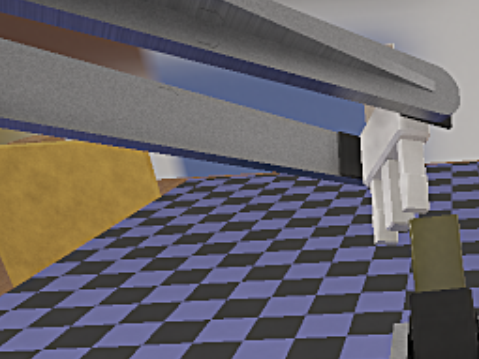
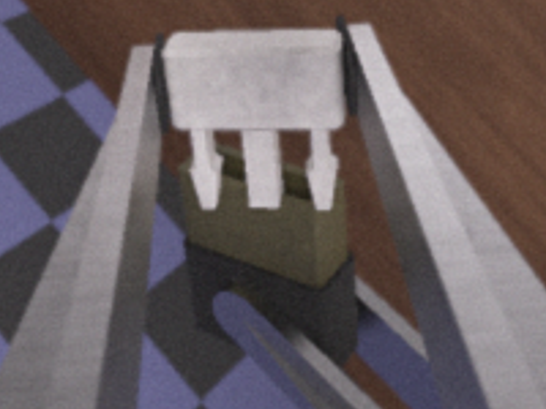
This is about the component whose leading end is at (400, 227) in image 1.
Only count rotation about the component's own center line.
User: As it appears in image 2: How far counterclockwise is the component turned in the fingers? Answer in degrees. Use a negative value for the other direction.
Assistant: -11

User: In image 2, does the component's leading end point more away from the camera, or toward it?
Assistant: Away

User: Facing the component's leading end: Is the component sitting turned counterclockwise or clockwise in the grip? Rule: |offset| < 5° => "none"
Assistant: Counterclockwise
